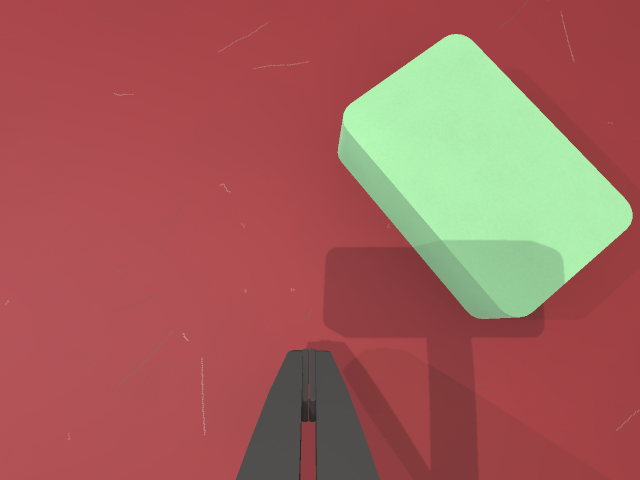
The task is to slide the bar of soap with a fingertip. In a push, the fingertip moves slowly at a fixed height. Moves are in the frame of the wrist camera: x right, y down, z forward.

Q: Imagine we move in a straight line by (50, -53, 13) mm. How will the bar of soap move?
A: It slides along with almost no turn.
